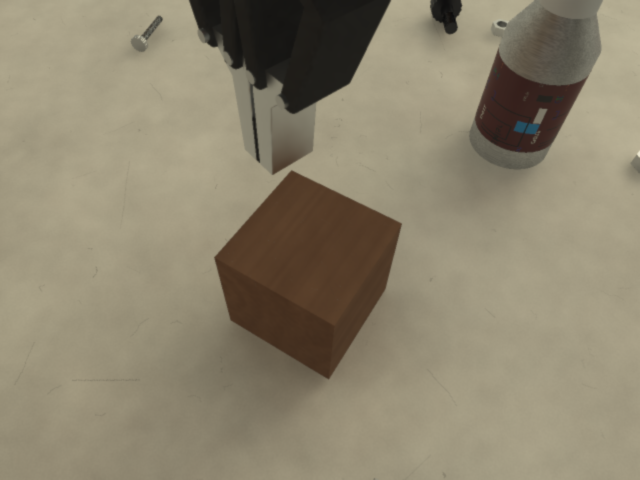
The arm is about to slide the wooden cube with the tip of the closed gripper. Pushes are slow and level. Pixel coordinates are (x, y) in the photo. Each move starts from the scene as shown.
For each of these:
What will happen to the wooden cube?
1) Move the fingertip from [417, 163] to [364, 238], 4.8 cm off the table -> It slides, and turns clockwise by about 20° (seen from above).
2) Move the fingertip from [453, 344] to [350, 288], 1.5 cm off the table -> It slides, and turns counterclockwise by about 25° (seen from above).
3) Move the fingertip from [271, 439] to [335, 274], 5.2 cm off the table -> It slides, and turns counterclockwise by about 25° (seen from above).
